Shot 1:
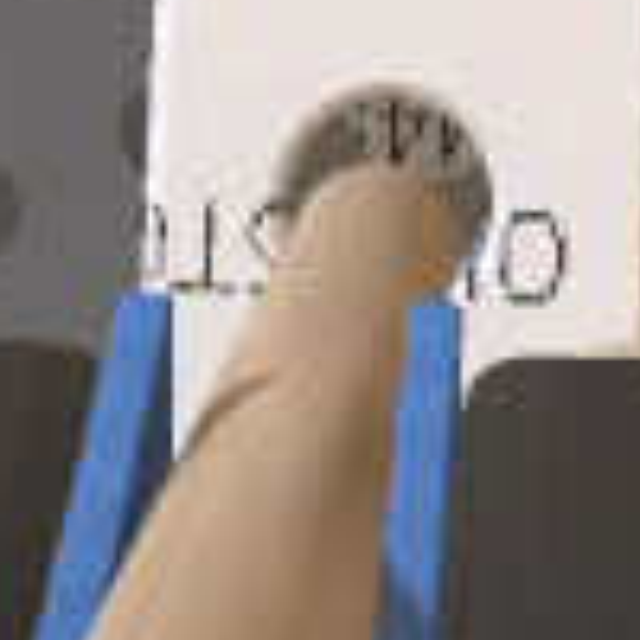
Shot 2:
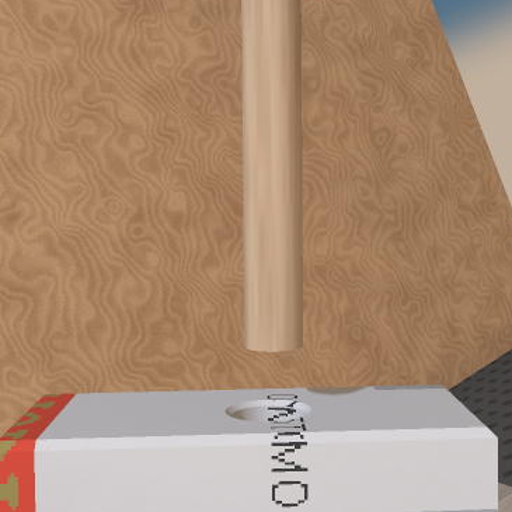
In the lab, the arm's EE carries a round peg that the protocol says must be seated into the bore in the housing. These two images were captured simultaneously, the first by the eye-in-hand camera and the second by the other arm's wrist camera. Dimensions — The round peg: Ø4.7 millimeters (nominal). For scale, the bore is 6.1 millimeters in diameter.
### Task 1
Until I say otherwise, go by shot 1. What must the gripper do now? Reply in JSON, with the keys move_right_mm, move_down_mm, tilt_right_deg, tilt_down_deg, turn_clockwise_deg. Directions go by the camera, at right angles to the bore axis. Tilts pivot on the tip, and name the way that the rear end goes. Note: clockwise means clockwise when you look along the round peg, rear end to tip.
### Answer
{"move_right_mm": 0.1, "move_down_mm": -0.5, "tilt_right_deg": 0, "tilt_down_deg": 0, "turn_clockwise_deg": 0}
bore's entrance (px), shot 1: (388, 206)
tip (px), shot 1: (374, 251)
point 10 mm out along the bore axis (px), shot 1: (368, 262)
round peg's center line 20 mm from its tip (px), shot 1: (323, 395)
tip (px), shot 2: (273, 346)
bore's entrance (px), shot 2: (268, 410)
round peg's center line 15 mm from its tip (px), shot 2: (272, 159)
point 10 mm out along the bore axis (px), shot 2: (267, 286)
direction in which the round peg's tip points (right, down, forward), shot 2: [0.01, 1.00, 0.05]
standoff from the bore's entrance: 5.2 mm
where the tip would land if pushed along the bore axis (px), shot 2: (274, 410)
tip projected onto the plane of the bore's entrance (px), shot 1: (384, 223)
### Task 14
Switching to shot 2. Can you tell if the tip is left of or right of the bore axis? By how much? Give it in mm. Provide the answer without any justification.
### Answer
0.5 mm right
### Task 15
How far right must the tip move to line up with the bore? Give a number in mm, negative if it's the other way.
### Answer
-0.5
